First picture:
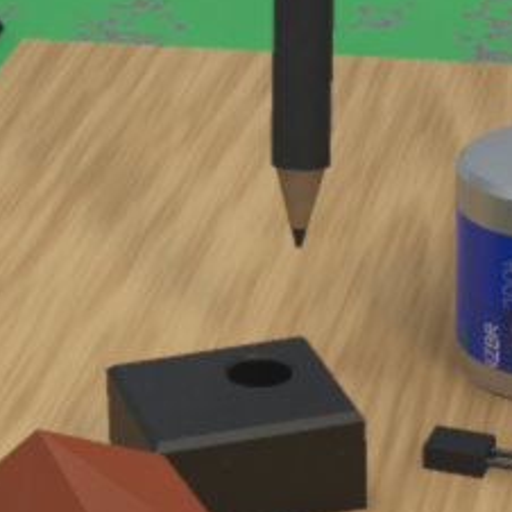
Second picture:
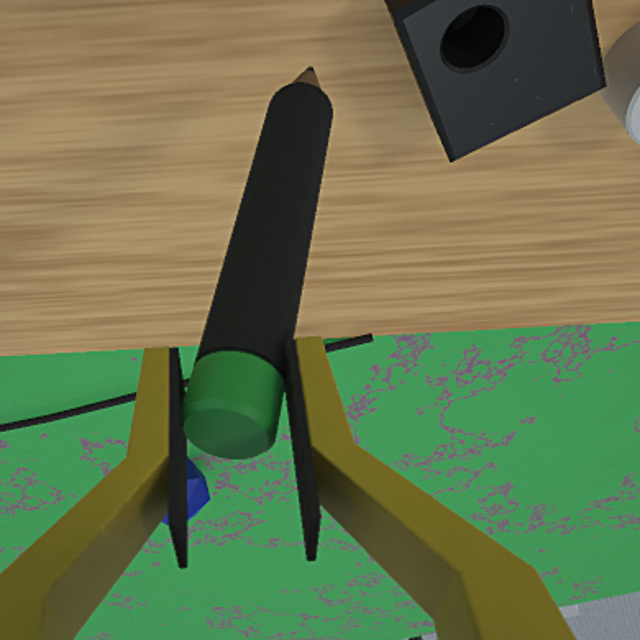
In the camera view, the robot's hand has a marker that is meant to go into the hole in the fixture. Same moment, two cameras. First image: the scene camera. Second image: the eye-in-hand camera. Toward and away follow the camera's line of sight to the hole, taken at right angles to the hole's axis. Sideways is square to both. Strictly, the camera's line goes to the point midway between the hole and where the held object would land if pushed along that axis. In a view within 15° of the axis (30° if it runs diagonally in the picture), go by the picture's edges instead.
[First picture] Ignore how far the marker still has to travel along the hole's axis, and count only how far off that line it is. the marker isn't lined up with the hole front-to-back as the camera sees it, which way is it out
back, away from the camera
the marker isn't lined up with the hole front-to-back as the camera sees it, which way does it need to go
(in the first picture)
forward, toward the camera
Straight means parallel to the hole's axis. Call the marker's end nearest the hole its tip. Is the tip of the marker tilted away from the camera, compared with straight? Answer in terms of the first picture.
No
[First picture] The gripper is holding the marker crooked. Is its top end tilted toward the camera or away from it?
away
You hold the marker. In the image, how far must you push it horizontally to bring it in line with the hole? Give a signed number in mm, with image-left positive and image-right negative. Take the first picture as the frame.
+10.3 mm
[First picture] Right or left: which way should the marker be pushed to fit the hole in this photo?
It should be pushed to the left.
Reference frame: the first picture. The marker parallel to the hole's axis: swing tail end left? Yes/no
Yes
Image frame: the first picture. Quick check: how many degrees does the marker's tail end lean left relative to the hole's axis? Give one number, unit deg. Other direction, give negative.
-3
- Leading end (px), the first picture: (298, 247)
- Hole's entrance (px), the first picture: (259, 370)
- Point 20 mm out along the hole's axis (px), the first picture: (257, 294)
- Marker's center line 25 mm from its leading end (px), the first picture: (300, 149)
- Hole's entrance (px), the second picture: (474, 40)
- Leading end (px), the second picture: (310, 69)
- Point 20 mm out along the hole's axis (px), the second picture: (497, 78)
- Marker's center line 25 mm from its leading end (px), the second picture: (297, 123)
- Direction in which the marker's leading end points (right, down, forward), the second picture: [0.21, -0.77, 0.60]
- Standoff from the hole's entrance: 12.0 mm
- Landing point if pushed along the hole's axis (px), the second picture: (304, 46)
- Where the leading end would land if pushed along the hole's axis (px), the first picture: (299, 290)
